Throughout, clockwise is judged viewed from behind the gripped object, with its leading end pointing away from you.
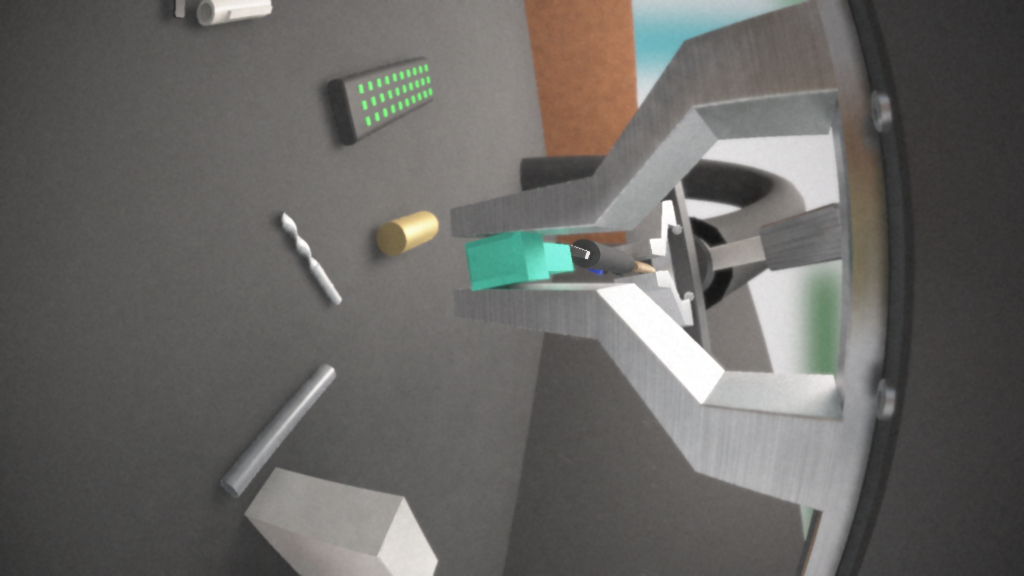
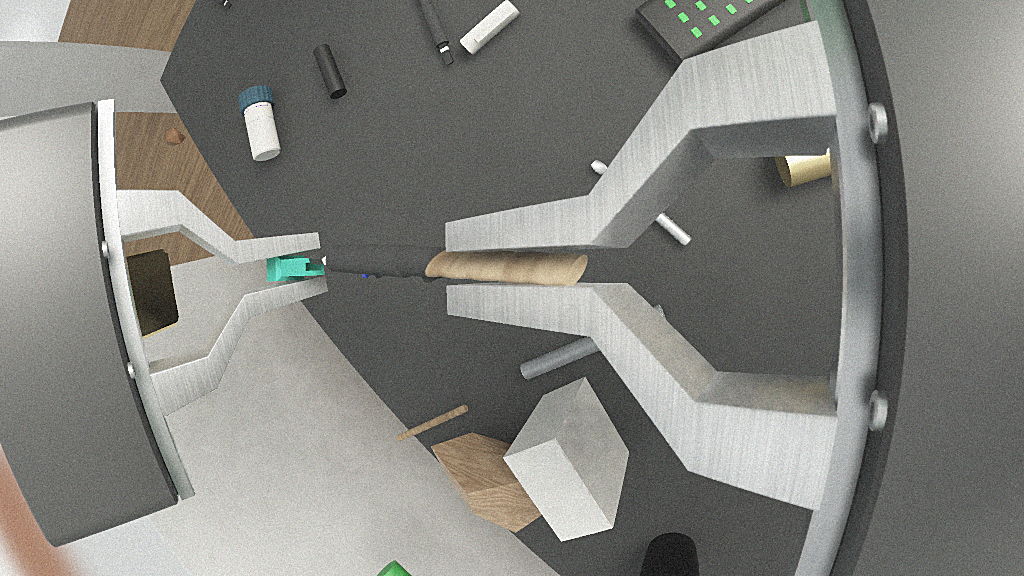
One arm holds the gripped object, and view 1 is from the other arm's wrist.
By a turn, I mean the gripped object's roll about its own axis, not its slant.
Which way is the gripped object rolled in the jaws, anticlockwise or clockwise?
Anticlockwise
